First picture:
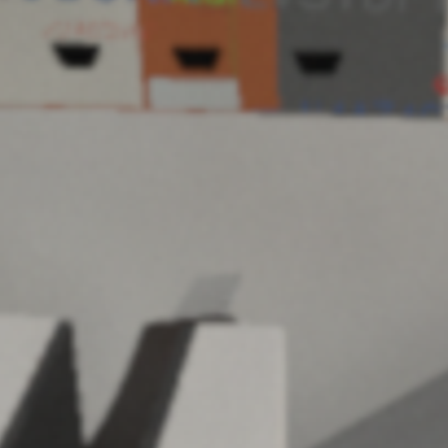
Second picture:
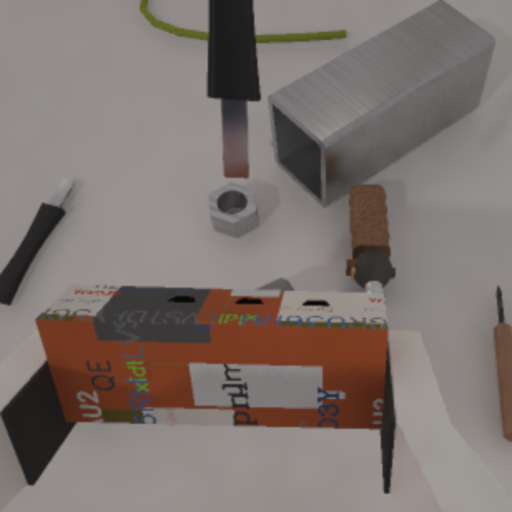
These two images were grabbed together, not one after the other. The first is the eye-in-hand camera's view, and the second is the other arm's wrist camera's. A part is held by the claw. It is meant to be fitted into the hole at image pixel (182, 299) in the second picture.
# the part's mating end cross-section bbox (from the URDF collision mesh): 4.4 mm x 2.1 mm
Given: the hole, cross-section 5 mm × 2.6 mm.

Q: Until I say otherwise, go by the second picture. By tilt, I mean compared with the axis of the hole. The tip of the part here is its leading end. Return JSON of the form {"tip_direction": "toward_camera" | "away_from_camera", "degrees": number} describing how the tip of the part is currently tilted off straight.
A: {"tip_direction": "away_from_camera", "degrees": 7}

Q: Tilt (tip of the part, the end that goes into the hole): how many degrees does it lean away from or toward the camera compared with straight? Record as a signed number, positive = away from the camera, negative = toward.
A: 7°

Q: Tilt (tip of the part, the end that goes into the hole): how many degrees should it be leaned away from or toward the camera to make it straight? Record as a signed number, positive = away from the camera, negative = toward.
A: -7°

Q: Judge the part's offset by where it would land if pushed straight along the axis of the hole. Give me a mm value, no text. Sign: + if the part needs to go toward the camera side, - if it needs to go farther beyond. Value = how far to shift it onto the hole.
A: 13.0

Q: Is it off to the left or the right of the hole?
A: right

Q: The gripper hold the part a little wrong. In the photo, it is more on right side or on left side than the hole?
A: Right side

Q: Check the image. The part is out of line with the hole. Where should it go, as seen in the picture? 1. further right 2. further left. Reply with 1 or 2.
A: 2

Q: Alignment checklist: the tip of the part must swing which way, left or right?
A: right

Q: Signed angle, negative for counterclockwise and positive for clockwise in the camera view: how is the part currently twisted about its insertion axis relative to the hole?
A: -10°

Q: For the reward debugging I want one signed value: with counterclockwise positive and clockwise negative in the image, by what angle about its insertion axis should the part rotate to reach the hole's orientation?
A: -10°

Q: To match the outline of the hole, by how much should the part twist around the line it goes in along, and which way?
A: Clockwise, 10°.
